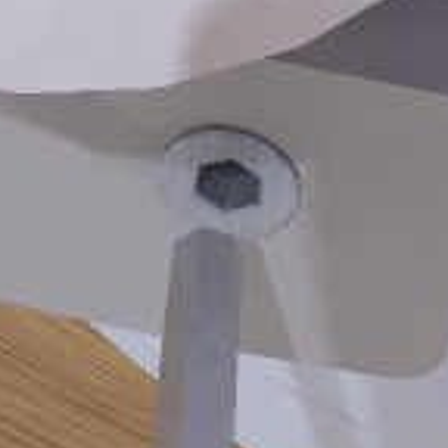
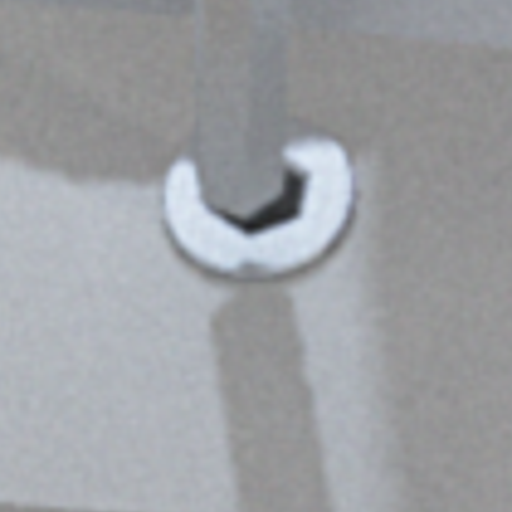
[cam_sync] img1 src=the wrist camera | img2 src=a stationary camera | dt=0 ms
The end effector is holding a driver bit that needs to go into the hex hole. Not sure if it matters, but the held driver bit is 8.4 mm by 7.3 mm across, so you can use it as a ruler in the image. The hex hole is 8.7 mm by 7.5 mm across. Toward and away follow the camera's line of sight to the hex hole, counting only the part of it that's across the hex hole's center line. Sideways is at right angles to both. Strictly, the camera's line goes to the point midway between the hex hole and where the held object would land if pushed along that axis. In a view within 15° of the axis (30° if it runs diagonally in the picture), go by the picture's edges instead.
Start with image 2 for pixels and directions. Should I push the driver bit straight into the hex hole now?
No. Swing the driver bit's tail end 4.8° to the left, pivoting on its tip. Roll it 18.3° clockwise, as seen from its tail end. Shift the driver bit 1.7 mm to the right and 3.1 mm away from the viewer. Then push it straight in.

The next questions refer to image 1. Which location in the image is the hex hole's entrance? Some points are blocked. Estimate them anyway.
(227, 189)

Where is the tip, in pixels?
(209, 248)

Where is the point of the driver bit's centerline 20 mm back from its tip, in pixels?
(197, 389)

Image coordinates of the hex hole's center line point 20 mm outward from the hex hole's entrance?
(198, 319)

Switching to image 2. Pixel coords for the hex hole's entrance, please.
(258, 191)

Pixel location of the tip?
(238, 180)

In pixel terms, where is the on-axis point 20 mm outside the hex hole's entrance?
(242, 57)

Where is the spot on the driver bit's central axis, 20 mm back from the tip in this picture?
(241, 46)

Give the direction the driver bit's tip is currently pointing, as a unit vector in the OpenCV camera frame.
[-0.12, 0.70, 0.70]

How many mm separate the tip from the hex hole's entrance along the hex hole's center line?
6.6 mm

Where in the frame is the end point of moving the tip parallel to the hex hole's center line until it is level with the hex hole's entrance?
(243, 223)

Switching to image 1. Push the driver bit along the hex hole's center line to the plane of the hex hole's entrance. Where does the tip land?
(218, 208)
